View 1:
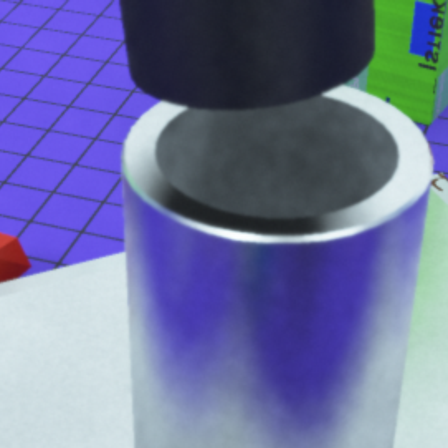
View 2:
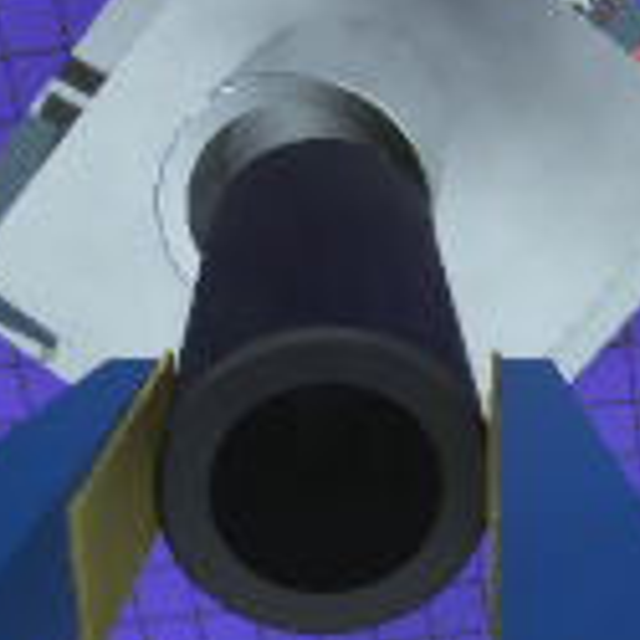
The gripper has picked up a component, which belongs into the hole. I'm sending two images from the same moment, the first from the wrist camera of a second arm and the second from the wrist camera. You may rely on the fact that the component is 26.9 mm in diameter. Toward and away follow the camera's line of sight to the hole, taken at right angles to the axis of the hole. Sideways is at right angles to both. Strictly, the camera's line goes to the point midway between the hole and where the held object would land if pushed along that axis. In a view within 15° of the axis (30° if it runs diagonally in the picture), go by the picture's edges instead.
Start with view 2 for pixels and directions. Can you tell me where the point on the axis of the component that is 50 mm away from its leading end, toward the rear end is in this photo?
[325, 421]
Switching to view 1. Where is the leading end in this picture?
[250, 55]
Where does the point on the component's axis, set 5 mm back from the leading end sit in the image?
[247, 10]
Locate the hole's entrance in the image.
[276, 149]
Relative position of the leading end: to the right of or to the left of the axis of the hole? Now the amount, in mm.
Left, 3 mm
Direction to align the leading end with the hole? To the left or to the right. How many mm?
Right, 3 mm
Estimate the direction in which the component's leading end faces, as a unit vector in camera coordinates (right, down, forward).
[0.11, 0.79, 0.61]
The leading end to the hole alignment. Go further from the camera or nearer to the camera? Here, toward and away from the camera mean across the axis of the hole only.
Nearer
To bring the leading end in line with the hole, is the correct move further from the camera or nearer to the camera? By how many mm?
Nearer, 3 mm
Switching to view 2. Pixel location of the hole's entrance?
[295, 211]
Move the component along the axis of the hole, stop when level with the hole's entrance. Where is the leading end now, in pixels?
[330, 225]
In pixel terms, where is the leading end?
[322, 248]
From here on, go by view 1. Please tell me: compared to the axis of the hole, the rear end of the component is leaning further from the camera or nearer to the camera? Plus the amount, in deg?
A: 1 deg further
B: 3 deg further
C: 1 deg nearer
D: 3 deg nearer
B
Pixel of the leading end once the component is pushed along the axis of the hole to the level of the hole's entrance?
[248, 132]
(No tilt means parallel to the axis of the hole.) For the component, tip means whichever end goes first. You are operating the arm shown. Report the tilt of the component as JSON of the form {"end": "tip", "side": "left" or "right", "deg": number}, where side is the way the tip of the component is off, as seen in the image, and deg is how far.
{"end": "tip", "side": "right", "deg": 6}
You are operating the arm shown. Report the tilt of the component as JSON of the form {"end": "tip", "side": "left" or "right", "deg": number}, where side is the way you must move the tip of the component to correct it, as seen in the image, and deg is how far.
{"end": "tip", "side": "left", "deg": 6}
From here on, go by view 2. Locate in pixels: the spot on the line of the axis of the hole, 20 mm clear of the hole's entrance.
[271, 259]
